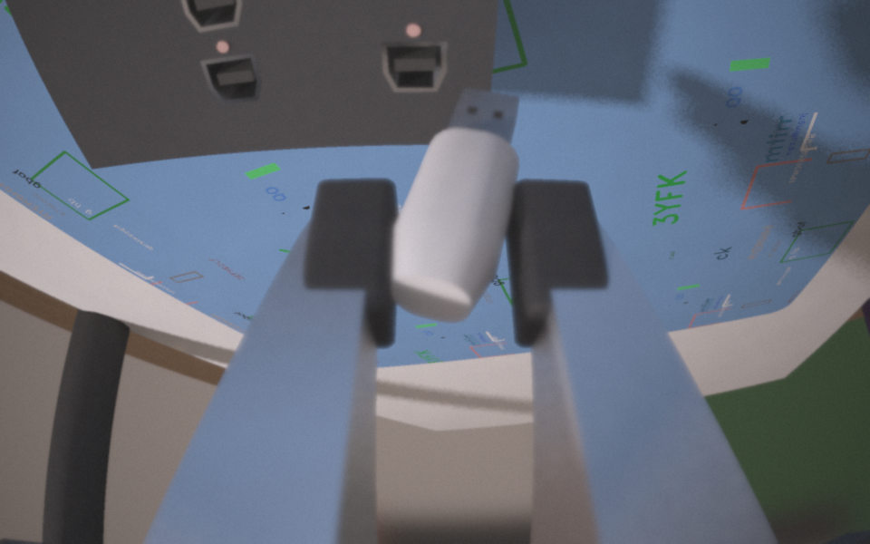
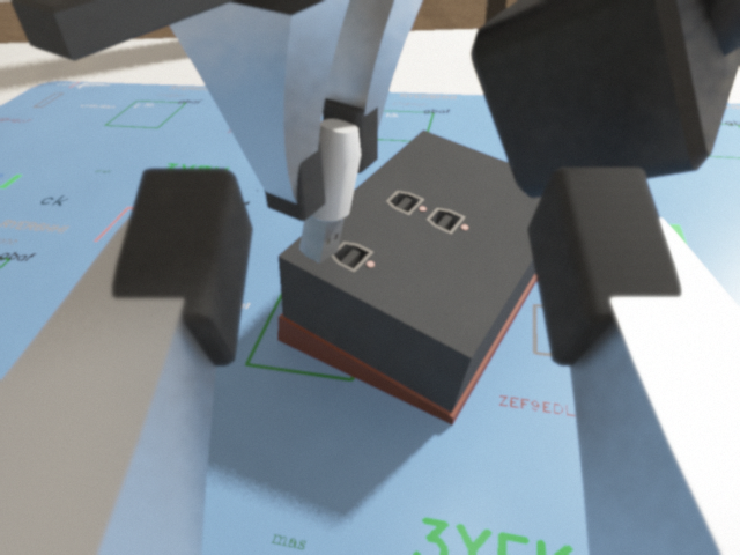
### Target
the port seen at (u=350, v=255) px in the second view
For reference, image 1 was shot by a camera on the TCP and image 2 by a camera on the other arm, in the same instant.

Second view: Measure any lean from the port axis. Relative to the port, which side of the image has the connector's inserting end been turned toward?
Left
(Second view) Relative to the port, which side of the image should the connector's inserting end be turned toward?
Right
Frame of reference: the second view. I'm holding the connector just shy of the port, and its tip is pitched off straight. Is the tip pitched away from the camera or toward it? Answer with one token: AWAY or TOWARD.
TOWARD
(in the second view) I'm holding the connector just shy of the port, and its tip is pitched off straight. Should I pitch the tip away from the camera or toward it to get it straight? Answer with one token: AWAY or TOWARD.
AWAY
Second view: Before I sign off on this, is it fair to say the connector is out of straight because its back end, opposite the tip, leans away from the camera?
Yes
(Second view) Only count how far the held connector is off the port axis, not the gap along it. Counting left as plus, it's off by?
8.9 mm
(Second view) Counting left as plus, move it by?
-8.9 mm
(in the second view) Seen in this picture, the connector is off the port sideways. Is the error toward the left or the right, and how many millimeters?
Toward the left, 8.9 mm
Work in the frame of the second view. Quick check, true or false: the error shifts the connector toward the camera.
True
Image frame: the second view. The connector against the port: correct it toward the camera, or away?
away
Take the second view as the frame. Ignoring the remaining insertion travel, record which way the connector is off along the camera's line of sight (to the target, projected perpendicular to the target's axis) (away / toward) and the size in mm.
Toward, 7.6 mm
